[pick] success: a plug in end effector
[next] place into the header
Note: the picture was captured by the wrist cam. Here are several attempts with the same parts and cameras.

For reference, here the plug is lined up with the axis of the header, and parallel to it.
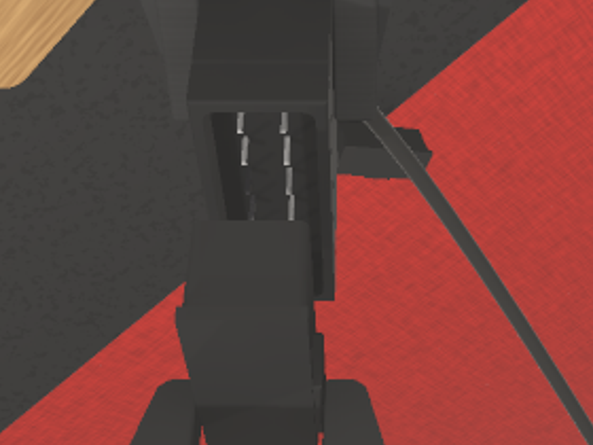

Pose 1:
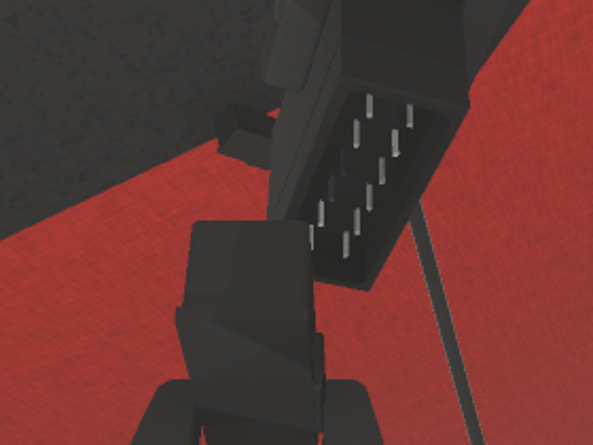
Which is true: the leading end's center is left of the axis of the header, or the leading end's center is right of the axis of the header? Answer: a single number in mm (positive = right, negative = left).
-13

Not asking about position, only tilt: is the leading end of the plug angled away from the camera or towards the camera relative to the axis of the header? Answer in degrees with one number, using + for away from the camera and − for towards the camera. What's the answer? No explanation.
0

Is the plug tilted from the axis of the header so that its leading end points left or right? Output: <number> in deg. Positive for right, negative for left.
0

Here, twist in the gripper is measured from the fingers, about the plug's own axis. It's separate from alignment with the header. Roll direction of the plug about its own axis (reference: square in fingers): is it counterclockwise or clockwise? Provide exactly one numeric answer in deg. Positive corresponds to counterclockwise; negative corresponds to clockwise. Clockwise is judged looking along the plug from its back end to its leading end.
0

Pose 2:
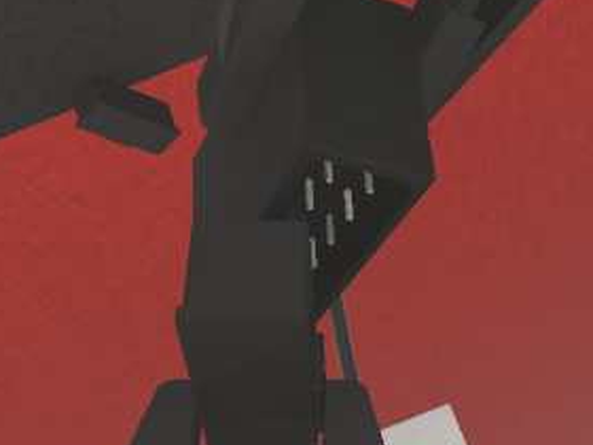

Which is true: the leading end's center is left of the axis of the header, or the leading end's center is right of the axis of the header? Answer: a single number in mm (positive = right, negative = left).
-6

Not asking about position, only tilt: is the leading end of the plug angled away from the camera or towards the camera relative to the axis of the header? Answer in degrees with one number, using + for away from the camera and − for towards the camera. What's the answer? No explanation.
+3

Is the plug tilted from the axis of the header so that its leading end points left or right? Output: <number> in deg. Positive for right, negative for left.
+5

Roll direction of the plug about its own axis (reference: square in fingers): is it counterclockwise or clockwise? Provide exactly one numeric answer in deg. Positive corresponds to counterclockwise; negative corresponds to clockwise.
0

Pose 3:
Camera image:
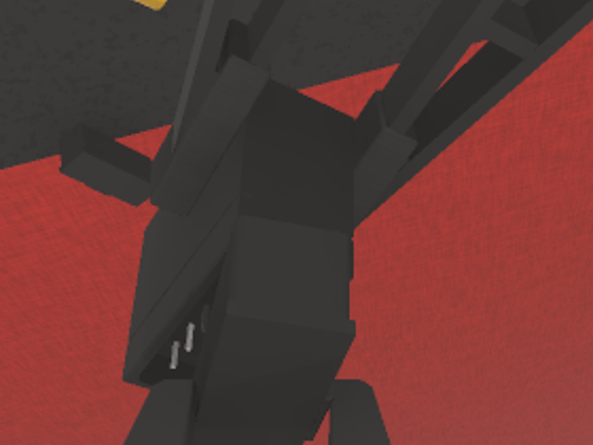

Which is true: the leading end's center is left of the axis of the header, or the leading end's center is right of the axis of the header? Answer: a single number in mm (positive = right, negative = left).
+5

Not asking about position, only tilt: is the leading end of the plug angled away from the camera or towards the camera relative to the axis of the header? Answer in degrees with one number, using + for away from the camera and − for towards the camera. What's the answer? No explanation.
0

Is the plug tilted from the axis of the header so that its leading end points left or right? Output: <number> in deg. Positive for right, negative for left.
0

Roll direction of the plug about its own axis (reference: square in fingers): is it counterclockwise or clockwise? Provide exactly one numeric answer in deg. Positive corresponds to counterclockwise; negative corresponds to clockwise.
-16

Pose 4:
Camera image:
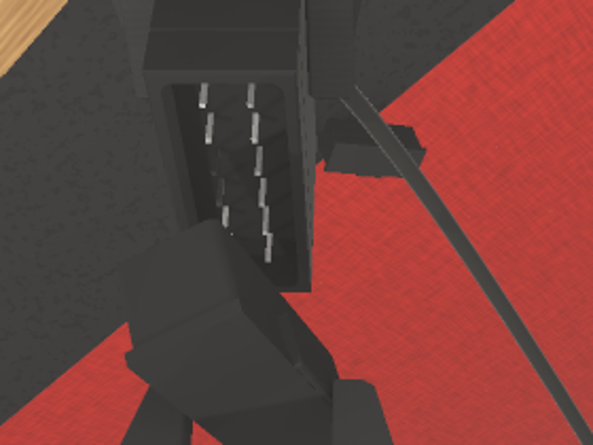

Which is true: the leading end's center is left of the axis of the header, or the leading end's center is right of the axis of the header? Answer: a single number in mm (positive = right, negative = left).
+1

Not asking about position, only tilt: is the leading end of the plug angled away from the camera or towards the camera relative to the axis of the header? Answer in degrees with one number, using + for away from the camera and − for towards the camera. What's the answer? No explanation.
+3

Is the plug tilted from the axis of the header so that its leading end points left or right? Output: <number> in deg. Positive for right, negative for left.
-16

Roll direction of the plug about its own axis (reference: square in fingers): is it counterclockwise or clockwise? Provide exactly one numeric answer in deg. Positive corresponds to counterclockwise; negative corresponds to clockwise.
+21

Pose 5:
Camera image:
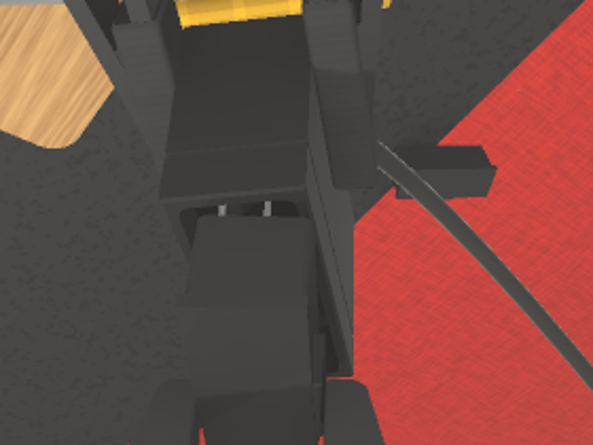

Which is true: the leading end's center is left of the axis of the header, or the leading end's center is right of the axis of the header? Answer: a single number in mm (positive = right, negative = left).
0

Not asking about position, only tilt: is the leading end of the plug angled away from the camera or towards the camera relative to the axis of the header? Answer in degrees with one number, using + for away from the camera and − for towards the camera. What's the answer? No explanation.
+4

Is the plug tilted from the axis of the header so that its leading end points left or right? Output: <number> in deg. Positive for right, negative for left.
+2

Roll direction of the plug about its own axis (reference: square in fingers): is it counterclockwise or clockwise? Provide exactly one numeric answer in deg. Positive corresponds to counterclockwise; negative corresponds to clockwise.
0

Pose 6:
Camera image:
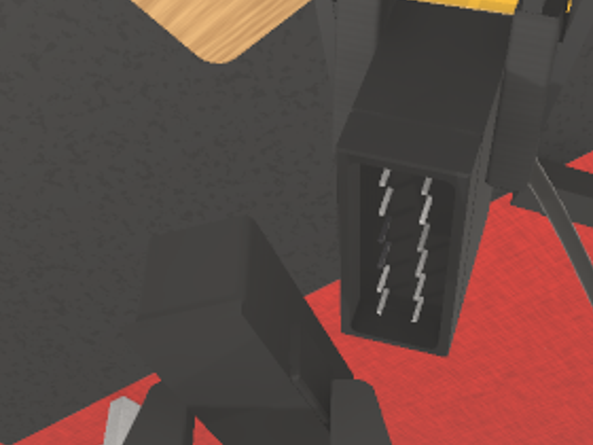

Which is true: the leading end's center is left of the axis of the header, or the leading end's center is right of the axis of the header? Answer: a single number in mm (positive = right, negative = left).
-16

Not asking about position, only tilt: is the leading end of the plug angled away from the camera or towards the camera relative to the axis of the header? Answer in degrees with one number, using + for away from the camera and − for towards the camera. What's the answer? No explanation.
+4

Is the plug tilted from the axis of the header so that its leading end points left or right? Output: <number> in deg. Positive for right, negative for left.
-15

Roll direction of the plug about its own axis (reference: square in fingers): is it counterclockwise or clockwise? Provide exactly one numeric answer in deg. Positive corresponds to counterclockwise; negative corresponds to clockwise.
+19

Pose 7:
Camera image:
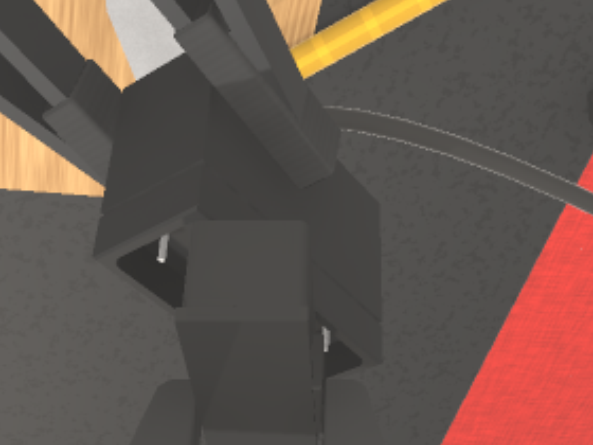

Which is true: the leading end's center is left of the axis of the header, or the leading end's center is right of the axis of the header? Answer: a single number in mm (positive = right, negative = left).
+2

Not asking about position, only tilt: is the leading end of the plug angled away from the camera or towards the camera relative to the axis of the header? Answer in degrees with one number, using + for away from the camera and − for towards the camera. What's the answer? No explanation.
0

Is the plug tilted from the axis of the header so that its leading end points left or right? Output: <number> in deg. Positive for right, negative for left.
0

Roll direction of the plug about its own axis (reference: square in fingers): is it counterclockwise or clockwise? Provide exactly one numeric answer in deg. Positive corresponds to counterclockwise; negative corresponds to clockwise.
0
